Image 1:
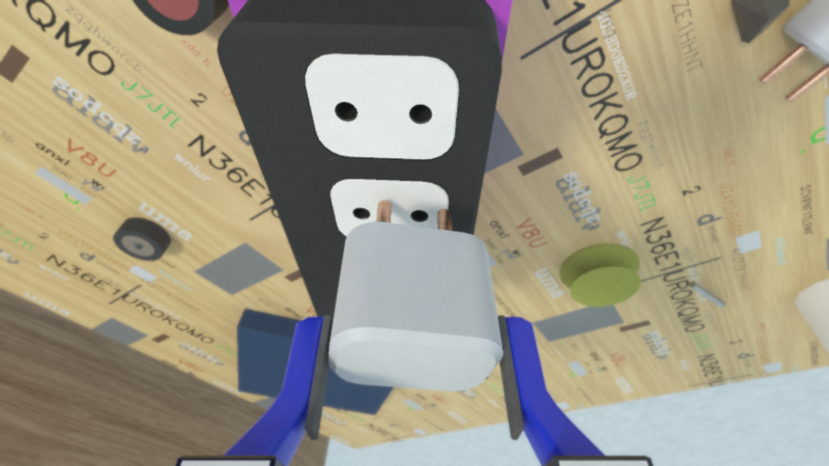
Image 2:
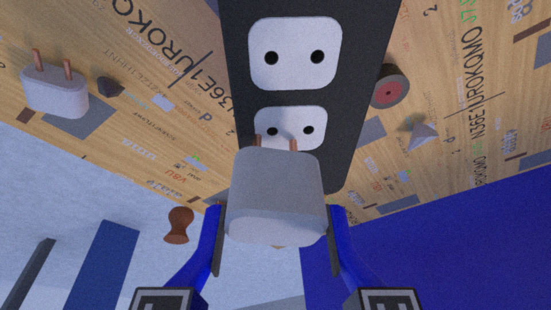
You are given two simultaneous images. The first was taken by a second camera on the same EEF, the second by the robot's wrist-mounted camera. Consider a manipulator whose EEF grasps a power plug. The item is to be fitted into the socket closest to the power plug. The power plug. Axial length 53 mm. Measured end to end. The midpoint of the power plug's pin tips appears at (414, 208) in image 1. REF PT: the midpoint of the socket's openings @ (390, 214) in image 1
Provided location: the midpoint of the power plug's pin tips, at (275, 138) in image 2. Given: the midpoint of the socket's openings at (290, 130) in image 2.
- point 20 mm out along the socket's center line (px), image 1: (383, 264)
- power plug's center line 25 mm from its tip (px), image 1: (414, 271)
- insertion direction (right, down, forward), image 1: [0.06, -0.77, 0.64]
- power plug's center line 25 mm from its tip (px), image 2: (275, 176)
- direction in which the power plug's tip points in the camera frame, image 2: [0.00, -0.73, 0.68]
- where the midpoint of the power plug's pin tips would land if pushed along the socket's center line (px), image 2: (275, 137)
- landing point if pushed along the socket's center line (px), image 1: (414, 206)
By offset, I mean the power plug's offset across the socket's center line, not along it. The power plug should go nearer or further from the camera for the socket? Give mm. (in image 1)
Further, 5 mm.
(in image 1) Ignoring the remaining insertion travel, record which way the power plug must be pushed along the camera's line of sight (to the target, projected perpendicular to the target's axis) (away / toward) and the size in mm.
Away, 5 mm
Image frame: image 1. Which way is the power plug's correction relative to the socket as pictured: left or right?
Left
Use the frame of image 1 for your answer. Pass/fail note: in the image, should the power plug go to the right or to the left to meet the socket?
To the left
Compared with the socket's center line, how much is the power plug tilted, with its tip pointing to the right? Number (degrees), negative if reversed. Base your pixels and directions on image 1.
-3
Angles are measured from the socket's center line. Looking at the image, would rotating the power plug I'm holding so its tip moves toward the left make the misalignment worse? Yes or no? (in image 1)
Yes
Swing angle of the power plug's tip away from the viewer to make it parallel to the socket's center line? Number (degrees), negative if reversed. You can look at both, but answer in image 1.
-3
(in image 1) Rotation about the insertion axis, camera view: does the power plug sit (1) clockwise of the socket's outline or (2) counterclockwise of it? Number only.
1
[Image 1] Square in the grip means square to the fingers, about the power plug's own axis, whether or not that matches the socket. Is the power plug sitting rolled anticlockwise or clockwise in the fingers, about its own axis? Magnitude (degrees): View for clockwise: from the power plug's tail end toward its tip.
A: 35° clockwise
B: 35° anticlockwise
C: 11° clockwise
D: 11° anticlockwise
C
